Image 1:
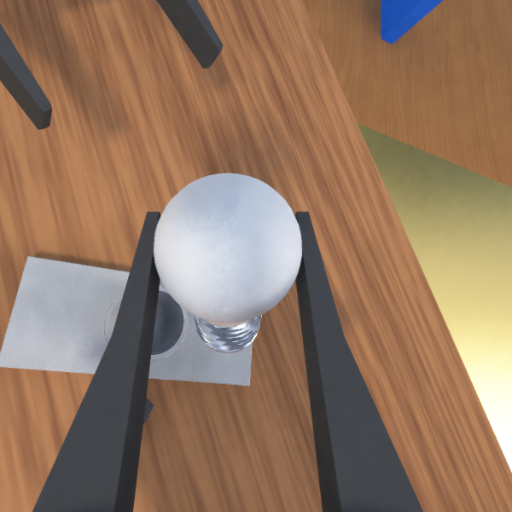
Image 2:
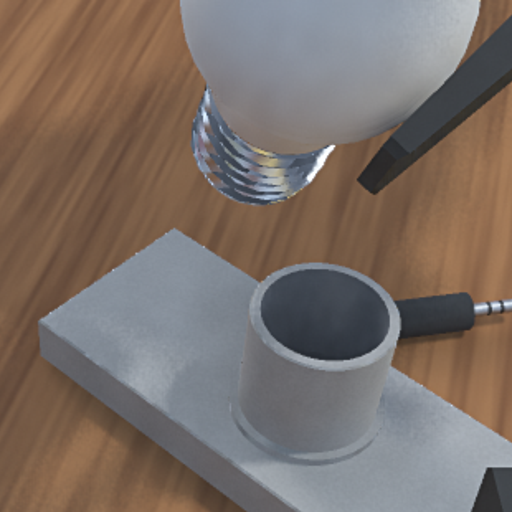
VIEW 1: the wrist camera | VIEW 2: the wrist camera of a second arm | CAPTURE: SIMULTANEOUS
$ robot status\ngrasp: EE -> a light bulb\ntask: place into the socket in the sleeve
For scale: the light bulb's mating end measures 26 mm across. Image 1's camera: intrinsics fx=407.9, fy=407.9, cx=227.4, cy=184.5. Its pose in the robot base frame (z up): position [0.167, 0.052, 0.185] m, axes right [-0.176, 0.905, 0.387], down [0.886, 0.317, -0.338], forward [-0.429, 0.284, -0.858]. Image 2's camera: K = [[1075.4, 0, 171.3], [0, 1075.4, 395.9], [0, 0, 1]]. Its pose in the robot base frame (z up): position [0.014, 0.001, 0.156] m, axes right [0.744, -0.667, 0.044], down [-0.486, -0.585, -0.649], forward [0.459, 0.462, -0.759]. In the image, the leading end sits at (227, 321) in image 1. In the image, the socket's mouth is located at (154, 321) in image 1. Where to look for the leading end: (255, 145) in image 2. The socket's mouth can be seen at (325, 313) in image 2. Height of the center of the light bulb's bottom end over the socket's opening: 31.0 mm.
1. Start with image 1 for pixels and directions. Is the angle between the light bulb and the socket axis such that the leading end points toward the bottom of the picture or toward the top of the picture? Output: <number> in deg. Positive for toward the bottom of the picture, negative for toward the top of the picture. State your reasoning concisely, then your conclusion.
Leading end at (227, 321)
50 mm back along its center line: (227, 252)
If it were straight, that would be at (294, 312)
The difference has a component of 69.7 px toward the top of the picture
At about 3.48 px/mm, that's 69.7 / 3.48 = 20.0 mm
Its tail end leans asin(20.0 / 50) = 24° that way, so its leading end points toward the bottom of the picture
Answer: 24

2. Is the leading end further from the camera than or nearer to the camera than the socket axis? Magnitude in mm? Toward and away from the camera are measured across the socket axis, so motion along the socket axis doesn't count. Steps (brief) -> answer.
Image 1: leading end at (227, 321), socket at (154, 321)
Image 2: leading end at (255, 145), socket at (325, 313)
Let g be the gap along the axis, d the offset away from image 1's camera, and s the offset downward in image 1
s ≈ 4.7 mm
In image 1 it looks 28.0 mm out along the axis: 0.23 g + 0.97 d - 0.05 s = 28.0
In image 2 it looks 29.0 mm out along the axis: 0.72 g + 0.16 d + 0.67 s = 29.0
Solving: g = 31.1 mm, d = 21.7 mm
Answer: 21.7 mm further

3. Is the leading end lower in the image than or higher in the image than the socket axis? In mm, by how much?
4.7 mm lower

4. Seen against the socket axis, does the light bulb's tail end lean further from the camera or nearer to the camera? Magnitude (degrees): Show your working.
Leading end at (227, 321)
50 mm back along its center line: (227, 252)
If it were straight, that would be at (294, 312)
The difference has a component of 44.8 px nearer to the camera
At about 2.99 px/mm, that's 44.8 / 2.99 = 15.0 mm
Its tail end leans asin(15.0 / 50) = 17° that way, so its leading end points further from the camera
Answer: 17 deg nearer
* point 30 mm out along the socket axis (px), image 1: (172, 317)
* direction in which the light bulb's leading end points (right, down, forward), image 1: [0.00, 0.66, 0.75]
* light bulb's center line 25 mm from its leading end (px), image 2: (284, 85)
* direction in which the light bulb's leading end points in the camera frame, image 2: [-0.12, 0.19, 0.98]
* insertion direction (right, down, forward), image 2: [-0.04, 0.65, 0.76]
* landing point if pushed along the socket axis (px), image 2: (240, 264)
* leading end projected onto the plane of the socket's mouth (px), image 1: (201, 324)

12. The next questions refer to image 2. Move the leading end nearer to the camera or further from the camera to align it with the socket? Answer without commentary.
nearer

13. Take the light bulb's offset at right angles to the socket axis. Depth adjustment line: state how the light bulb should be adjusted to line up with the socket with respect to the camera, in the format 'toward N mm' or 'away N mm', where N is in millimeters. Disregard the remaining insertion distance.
toward 10.8 mm

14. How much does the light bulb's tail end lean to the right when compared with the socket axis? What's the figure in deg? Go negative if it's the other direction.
10
